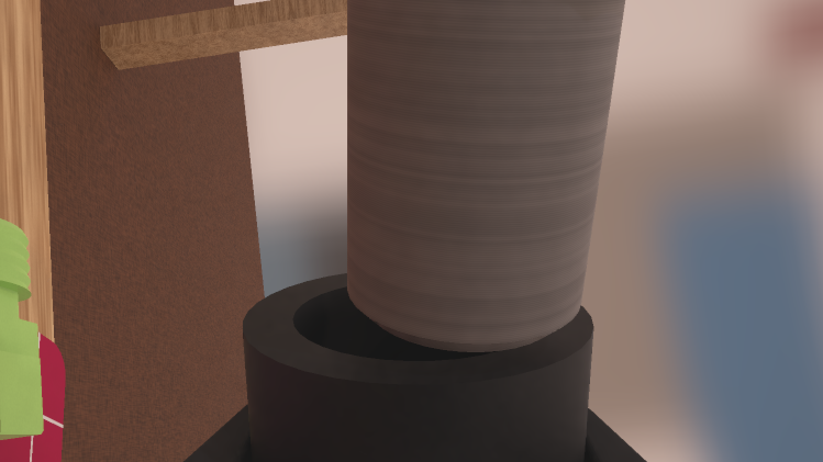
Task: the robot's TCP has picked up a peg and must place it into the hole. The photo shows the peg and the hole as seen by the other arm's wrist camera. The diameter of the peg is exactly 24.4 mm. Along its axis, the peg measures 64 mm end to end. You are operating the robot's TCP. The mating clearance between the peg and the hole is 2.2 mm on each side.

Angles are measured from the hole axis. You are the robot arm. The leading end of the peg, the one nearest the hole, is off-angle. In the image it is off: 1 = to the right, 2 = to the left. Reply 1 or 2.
2
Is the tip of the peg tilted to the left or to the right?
The tip is tilted to the left.
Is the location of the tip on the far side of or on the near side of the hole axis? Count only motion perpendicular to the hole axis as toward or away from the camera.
near side
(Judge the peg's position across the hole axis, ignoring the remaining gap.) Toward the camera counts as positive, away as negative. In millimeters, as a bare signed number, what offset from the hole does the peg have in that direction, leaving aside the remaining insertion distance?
7
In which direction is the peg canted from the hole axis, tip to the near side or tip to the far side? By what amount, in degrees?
far side, 8 degrees
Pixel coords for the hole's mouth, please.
(416, 314)
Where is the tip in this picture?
(461, 304)
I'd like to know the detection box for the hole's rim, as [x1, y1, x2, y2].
[293, 279, 540, 361]
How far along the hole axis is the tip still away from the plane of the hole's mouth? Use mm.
4 mm
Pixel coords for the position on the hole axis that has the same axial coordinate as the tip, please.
(416, 285)
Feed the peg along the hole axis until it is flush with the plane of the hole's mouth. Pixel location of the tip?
(461, 336)
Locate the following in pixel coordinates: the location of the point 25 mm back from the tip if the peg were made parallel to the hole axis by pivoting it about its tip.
(466, 59)
